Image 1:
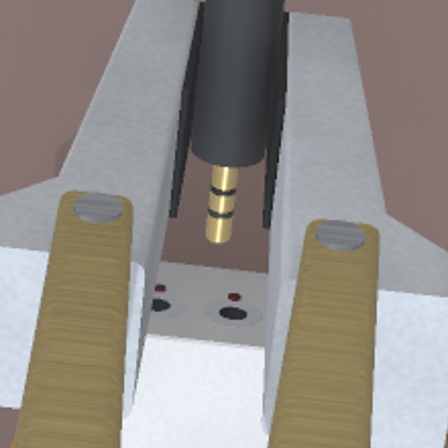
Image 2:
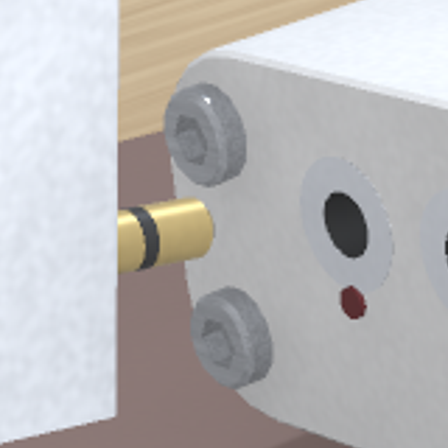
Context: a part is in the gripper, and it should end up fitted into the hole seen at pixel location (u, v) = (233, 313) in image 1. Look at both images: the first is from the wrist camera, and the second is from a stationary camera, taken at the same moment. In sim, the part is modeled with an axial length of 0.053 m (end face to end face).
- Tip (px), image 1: (217, 239)
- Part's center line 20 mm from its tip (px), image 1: (232, 109)
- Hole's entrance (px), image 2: (346, 224)
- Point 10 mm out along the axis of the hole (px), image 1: (241, 248)
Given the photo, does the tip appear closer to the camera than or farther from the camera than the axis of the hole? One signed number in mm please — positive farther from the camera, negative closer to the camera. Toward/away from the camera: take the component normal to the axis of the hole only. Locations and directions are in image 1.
-4.6
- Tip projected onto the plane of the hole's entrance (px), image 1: (207, 325)
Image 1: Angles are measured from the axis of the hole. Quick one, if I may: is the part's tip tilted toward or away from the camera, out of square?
Away
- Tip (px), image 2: (201, 226)
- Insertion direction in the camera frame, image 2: [0.73, -0.25, 0.63]
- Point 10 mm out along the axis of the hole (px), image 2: (214, 275)
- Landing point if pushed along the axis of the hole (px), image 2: (375, 162)
